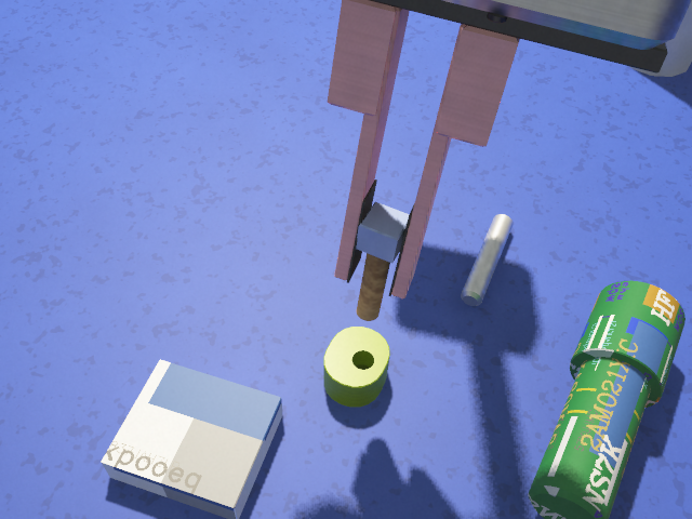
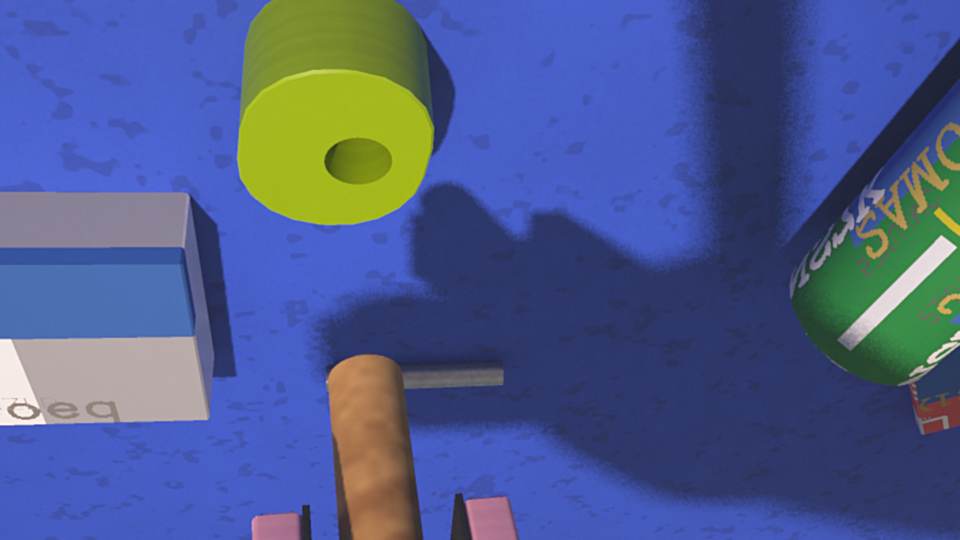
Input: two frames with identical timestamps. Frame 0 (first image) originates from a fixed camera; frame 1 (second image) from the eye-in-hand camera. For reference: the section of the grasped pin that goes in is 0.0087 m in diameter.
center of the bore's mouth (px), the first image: (363, 360)
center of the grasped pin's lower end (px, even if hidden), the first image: (367, 313)
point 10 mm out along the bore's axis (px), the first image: (364, 347)
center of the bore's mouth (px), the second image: (358, 161)
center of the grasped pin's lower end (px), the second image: (364, 371)
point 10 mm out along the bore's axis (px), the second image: (360, 217)
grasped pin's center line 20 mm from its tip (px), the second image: (379, 521)
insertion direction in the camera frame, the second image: [-0.09, -0.79, 0.61]
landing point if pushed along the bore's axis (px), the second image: (358, 162)
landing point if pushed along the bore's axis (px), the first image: (363, 360)
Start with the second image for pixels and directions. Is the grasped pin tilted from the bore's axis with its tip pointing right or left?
left
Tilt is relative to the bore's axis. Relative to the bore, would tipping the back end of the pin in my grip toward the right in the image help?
No
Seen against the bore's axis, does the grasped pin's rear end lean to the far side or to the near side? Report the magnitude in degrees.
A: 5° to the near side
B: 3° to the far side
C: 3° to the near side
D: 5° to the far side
A
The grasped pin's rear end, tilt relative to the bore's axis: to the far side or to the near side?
near side
